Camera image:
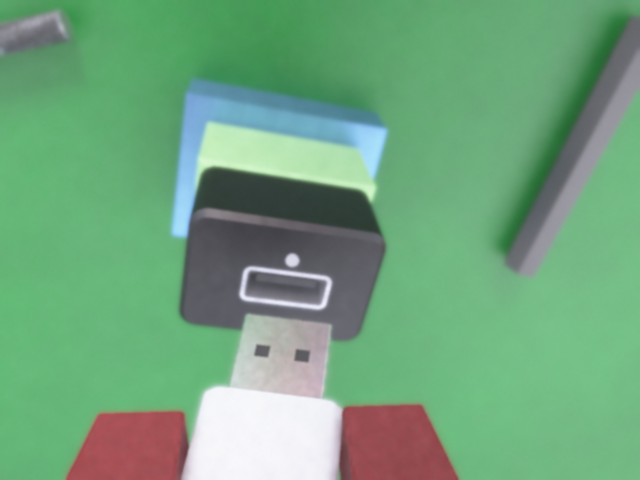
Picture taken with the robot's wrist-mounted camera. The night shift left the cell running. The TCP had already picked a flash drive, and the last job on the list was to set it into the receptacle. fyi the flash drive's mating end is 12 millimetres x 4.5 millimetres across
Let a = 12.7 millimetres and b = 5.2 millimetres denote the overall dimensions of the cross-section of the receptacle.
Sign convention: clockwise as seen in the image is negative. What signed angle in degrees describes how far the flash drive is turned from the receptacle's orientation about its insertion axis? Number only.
9.3
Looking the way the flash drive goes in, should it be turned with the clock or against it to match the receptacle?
With it
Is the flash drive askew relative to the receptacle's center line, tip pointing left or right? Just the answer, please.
Right
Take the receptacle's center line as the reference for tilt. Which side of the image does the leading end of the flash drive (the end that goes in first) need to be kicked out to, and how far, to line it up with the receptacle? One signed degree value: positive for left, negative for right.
11.6°
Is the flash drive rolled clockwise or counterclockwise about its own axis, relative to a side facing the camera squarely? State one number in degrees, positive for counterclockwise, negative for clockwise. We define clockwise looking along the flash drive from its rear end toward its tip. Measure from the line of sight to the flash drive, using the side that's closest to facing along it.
5.5
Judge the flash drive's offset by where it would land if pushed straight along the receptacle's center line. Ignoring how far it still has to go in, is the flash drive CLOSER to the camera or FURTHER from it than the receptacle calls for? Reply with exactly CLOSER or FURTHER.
CLOSER
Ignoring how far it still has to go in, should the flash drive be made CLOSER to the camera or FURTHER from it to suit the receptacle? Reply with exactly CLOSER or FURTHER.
FURTHER
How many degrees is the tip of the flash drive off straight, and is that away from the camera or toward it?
17.2°, toward the camera
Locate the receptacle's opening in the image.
[285, 288]
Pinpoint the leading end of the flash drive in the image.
[288, 326]
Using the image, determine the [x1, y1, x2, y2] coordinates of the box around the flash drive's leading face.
[245, 312, 332, 340]
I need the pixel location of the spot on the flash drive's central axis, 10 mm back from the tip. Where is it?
[277, 391]
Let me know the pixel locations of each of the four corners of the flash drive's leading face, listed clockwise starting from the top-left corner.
[245, 312], [332, 322], [330, 340], [247, 330]
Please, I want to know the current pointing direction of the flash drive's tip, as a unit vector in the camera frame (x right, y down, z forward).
[0.11, -0.73, 0.67]
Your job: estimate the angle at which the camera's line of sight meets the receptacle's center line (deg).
34.7
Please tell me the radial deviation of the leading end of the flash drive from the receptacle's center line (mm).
0.8
